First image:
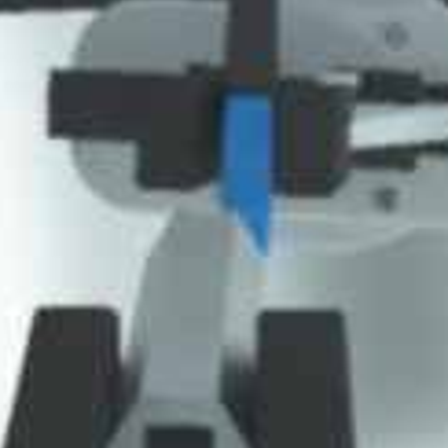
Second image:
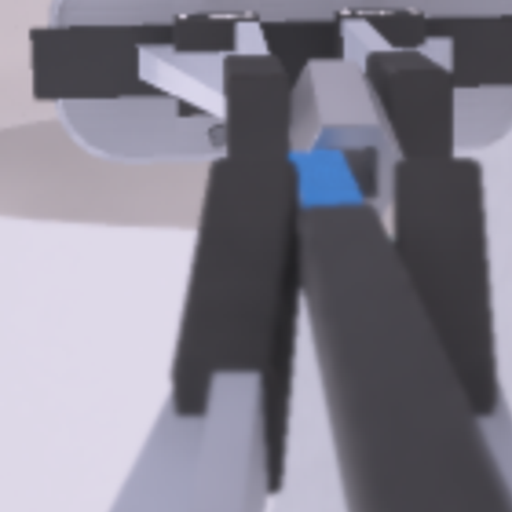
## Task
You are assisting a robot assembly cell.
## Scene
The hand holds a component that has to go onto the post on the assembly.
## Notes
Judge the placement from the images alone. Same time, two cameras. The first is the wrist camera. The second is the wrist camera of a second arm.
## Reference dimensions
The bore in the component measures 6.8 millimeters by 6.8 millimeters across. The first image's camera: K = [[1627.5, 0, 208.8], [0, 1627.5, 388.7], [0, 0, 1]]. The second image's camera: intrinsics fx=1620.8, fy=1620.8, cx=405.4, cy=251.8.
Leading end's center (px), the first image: [205, 258]
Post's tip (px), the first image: [245, 236]
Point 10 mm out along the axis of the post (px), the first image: [243, 275]
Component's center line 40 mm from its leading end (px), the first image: [182, 425]
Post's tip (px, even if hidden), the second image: [316, 175]
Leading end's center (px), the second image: [351, 173]
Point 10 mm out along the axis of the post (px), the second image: [311, 161]
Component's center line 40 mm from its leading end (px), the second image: [335, 108]
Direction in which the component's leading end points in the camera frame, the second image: [0.09, 0.29, -0.95]
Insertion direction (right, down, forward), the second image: [0.11, 0.23, -0.97]
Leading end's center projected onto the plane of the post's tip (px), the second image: [354, 180]
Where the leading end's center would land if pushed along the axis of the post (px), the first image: [207, 241]
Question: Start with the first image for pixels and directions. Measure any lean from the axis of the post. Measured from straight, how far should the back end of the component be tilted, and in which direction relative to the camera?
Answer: 4°, away from the camera
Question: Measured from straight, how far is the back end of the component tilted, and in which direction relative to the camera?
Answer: 4°, toward the camera
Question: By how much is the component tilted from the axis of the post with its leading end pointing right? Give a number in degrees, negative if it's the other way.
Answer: 1
